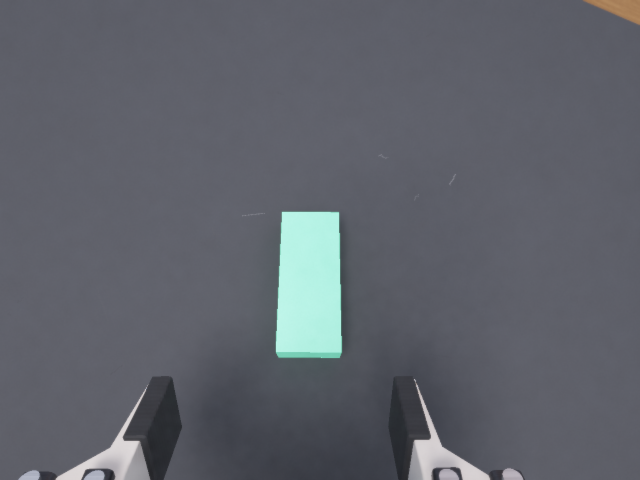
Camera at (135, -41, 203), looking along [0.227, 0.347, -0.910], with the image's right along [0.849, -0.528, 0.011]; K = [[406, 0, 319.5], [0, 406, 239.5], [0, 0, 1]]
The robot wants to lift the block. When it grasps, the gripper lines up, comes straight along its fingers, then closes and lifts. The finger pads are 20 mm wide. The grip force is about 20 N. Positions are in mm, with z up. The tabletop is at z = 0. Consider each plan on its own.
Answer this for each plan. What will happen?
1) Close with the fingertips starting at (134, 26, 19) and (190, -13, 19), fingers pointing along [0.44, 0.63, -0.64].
It's held firmly, and lifts cleanly.
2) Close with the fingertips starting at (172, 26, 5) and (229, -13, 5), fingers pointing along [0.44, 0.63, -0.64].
A finger hits the block on the way in.
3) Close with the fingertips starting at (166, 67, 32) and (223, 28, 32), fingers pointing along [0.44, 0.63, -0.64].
The fingers miss it, and close on air.
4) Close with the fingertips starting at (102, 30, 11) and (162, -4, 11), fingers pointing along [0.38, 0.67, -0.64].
A finger hits the block on the way in.
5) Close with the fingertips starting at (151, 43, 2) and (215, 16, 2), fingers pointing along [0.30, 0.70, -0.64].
A finger hits the table on the way in.
